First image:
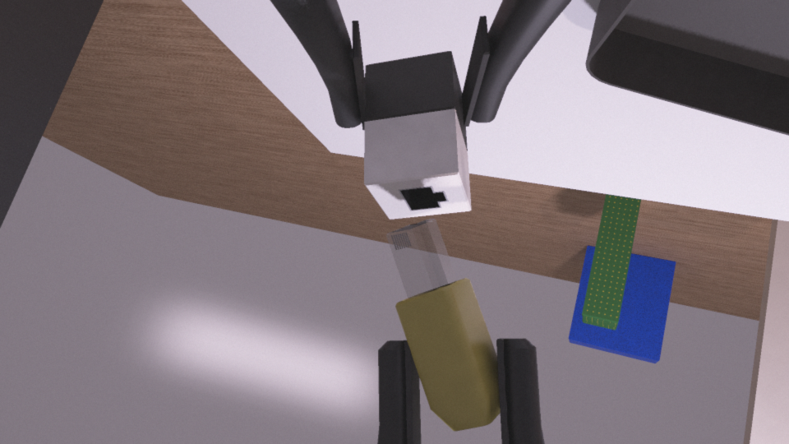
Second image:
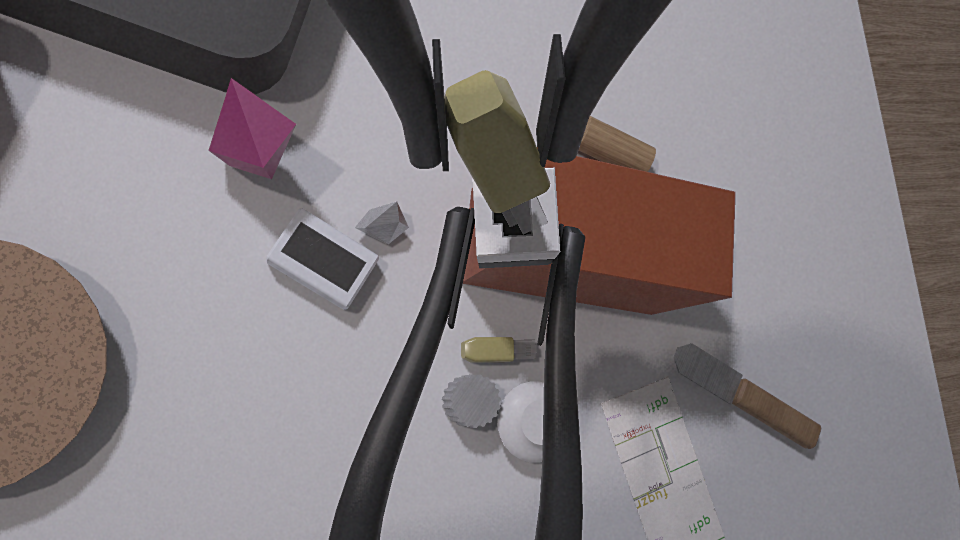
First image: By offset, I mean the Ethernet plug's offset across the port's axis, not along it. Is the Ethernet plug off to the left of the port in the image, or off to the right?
It's off to the left.
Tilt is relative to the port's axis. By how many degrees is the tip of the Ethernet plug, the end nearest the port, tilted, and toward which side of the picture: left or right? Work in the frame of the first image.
18° to the left
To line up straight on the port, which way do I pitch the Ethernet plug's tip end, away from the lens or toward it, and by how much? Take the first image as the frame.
Away from the lens, 16°
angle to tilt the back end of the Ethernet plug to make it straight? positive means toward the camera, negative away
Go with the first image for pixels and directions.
+16°
